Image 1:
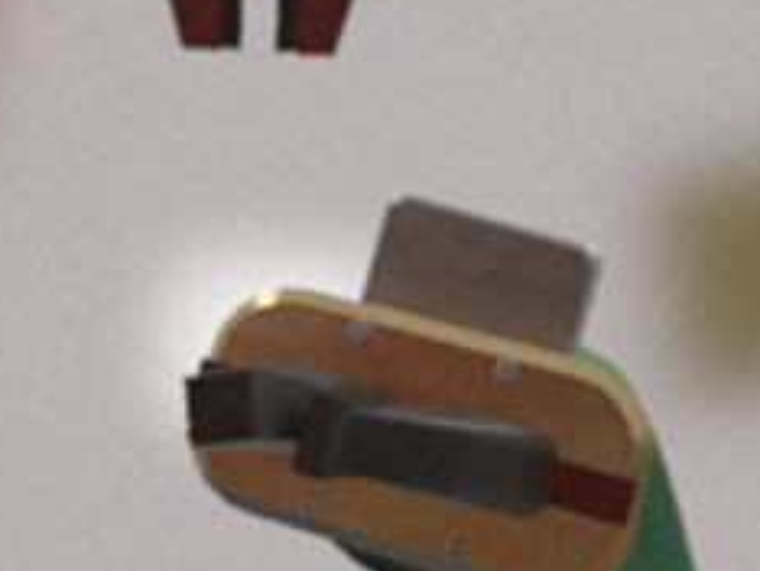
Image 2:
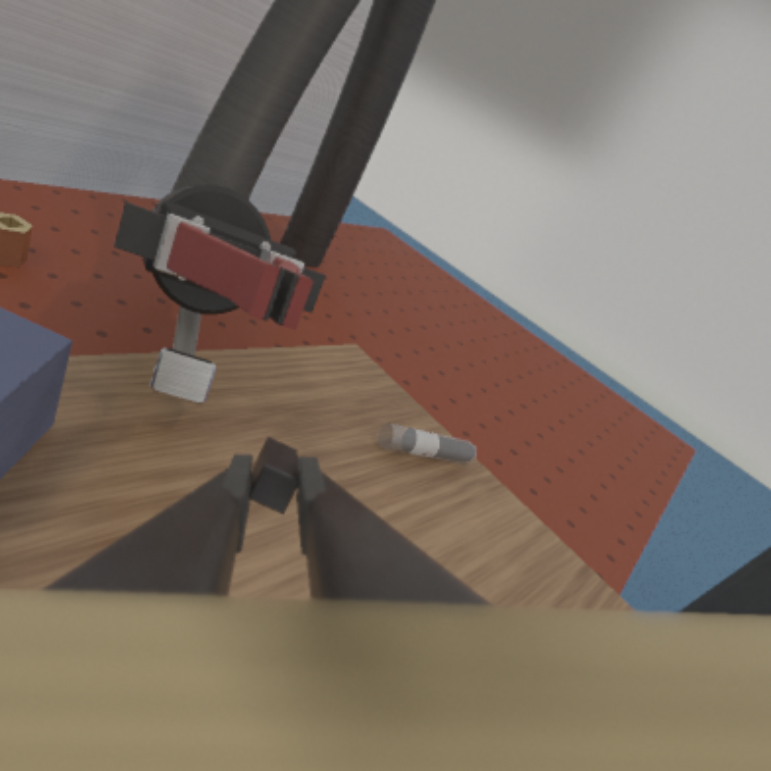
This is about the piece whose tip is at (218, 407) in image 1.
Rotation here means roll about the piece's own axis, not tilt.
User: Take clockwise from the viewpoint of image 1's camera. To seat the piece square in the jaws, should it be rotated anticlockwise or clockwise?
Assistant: clockwise

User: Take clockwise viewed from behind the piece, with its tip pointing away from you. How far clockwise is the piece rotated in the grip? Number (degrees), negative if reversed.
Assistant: 23

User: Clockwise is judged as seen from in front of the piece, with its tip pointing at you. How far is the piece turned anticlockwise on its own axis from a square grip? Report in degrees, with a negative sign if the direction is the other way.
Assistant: 23

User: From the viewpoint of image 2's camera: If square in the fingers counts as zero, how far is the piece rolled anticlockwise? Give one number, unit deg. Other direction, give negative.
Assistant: -23
